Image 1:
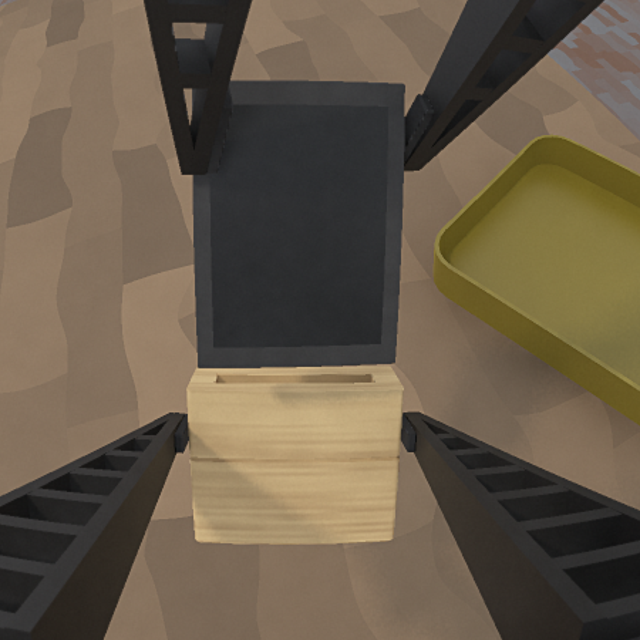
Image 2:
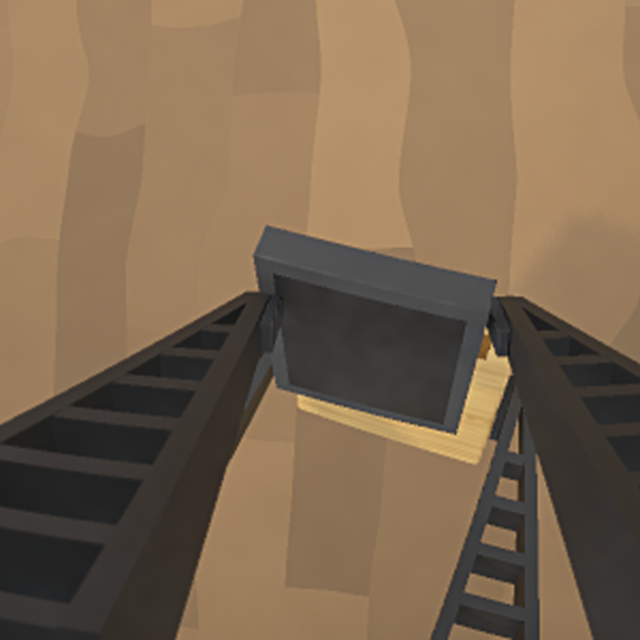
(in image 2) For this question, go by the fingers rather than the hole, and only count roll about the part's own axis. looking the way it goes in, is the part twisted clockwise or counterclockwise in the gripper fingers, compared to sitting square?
clockwise
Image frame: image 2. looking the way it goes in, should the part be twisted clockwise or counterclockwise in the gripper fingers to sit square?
counterclockwise
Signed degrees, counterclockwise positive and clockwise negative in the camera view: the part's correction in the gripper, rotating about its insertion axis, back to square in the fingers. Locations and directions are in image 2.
15°
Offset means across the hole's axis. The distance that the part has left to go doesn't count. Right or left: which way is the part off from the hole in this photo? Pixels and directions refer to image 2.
It's off to the left.
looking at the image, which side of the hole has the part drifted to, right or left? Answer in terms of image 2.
left
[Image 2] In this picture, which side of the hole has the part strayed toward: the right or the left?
It has strayed toward the left.
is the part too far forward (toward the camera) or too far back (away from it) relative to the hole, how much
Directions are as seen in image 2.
too far forward, 33 mm
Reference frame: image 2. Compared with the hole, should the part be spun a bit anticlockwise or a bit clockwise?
clockwise
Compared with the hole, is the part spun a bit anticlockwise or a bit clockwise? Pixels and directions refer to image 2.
anticlockwise
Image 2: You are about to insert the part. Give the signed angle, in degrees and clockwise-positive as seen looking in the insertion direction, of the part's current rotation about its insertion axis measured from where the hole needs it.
-4°
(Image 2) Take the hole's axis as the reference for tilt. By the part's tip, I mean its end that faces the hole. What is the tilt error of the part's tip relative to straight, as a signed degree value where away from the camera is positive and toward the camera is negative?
+6°
